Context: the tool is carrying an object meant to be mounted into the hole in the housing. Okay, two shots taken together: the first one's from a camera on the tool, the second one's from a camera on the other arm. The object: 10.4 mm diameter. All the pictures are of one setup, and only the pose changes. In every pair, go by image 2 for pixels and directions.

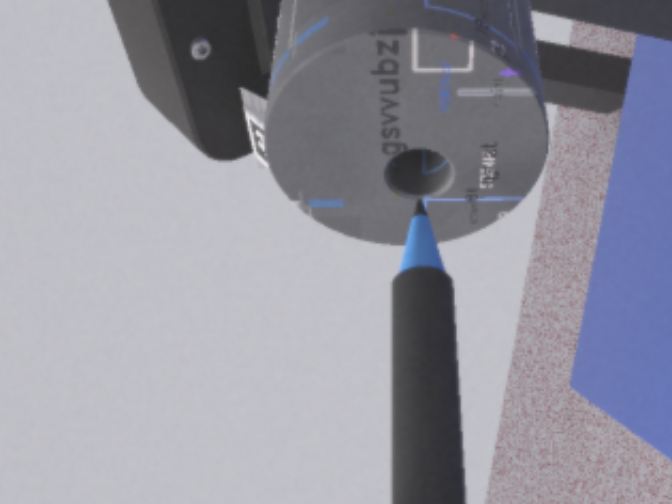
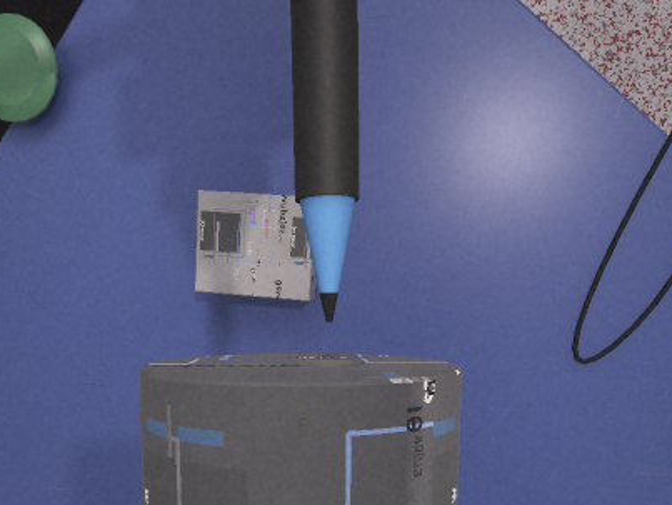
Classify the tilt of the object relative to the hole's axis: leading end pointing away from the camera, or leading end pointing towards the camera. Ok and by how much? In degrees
0°
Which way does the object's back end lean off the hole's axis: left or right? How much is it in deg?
1° left
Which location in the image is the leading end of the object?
(329,322)
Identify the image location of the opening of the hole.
(329,362)
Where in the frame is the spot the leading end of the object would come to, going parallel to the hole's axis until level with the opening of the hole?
(329,362)

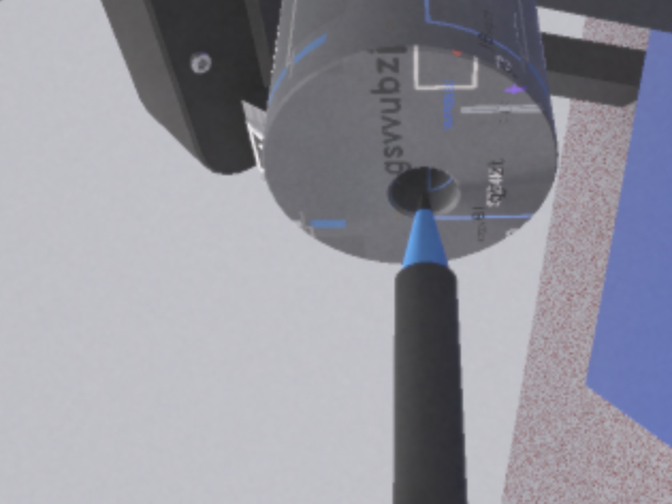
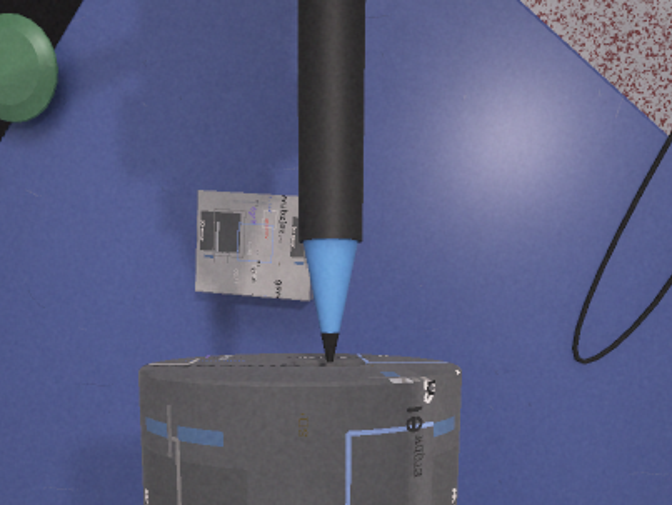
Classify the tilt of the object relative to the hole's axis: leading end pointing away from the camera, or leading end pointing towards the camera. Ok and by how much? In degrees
0°
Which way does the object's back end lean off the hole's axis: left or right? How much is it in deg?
0°
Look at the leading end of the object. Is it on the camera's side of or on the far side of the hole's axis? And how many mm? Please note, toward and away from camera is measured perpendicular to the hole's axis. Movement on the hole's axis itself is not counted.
0 mm
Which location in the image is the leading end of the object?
(329,361)
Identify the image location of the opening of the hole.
(329,362)
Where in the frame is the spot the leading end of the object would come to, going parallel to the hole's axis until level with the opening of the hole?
(329,362)

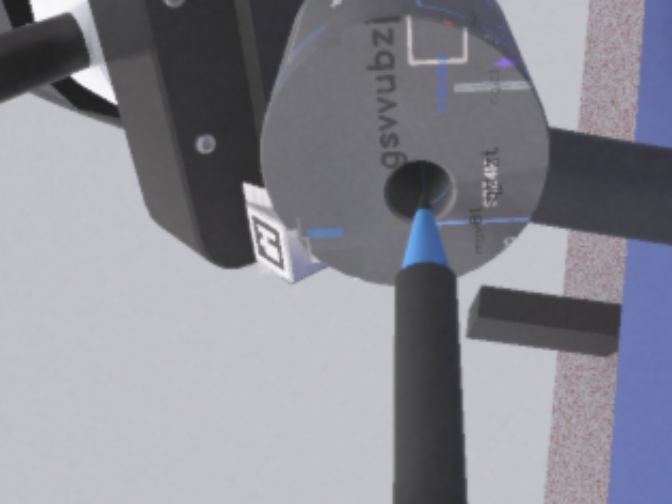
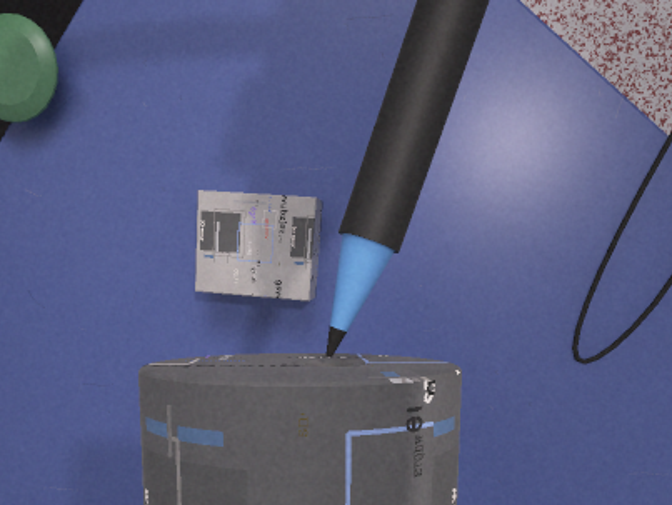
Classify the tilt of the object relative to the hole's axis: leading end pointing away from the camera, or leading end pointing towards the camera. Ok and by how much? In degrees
1° away
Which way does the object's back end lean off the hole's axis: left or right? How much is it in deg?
19° right
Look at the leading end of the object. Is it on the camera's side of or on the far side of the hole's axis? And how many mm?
1 mm to the far side
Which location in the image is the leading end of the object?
(328,356)
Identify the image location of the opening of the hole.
(329,362)
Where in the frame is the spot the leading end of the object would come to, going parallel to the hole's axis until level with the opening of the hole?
(328,362)

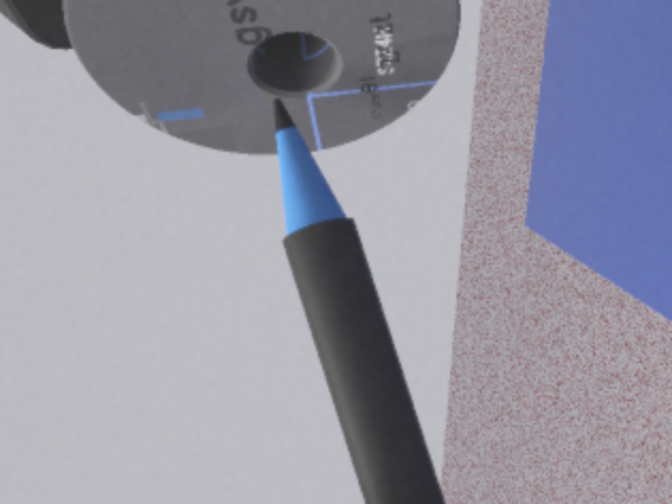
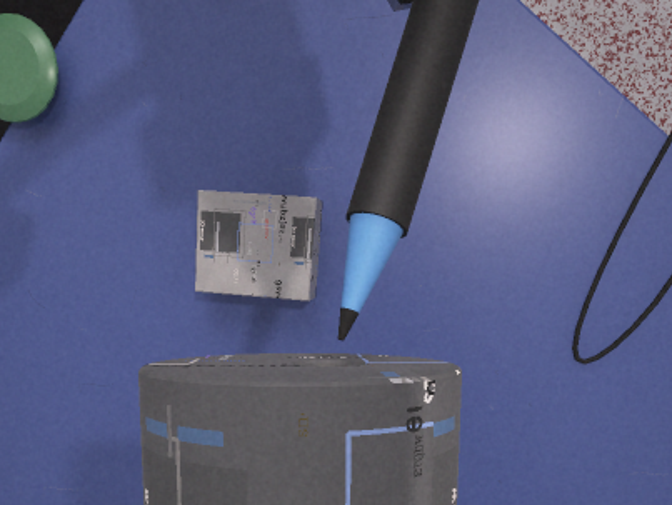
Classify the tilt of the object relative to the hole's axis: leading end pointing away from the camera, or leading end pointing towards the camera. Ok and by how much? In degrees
12° towards
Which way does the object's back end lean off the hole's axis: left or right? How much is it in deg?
17° right
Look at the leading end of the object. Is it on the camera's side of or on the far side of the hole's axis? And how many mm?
3 mm to the camera's side
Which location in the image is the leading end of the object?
(340,339)
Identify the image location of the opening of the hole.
(329,362)
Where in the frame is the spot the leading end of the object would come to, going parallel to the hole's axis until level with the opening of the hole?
(340,364)

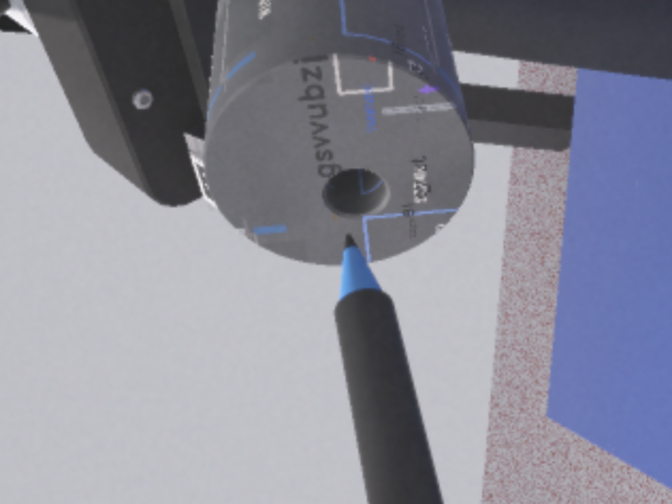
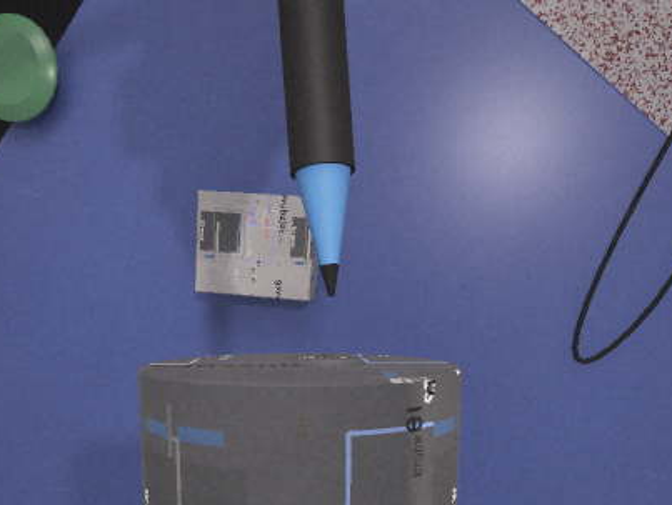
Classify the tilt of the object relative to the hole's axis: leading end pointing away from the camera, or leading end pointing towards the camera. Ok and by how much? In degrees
5° towards
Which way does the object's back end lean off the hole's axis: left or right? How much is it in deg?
4° left
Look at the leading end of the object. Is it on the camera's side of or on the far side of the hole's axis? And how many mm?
2 mm to the camera's side
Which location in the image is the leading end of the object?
(331,295)
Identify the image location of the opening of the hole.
(329,362)
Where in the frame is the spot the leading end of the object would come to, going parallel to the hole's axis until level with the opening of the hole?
(331,363)
